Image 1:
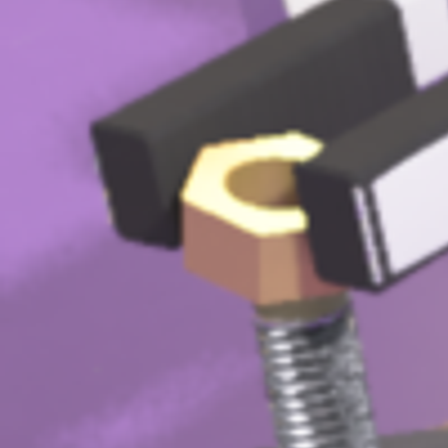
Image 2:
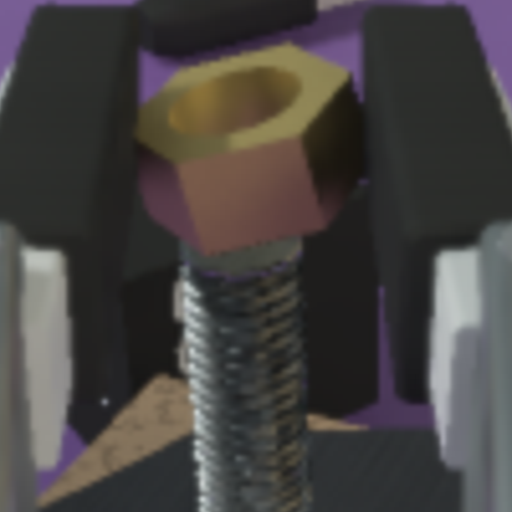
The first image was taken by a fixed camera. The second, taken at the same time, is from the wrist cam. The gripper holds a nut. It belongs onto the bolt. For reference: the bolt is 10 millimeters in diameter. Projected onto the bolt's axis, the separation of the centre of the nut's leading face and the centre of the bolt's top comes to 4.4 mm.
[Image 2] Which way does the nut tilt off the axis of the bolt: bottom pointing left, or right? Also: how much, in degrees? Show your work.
Bottom at (262, 192)
10 mm back along its center line: (230, 83)
If it were straight, that would be at (256, 78)
The difference has a component of 26.9 px left
At about 13.06 px/mm, that's 26.9 / 13.06 = 2.1 mm
Its top leans asin(2.1 / 10) = 12° that way, so its bottom points right
Answer: Right, 12 degrees
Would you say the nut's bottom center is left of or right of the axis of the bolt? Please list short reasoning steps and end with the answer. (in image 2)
Bottom at (262, 192), bolt at (240, 241)
Gap along the axis ≈ 4.4 mm
Pushed straight on, it lands at (264, 239)
Its miss has a component of 24.0 px right
Scale that way ≈ 12.48 px/mm
Offset = 24.0 / 12.48 = 1.9 mm
Answer: Right
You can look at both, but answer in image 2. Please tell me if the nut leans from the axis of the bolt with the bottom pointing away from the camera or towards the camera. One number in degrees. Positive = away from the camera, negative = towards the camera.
+1
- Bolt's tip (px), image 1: (301, 300)
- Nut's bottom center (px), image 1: (278, 257)
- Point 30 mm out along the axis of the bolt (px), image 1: (248, 21)
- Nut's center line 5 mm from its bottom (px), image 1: (278, 214)
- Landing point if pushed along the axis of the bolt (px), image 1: (285, 296)
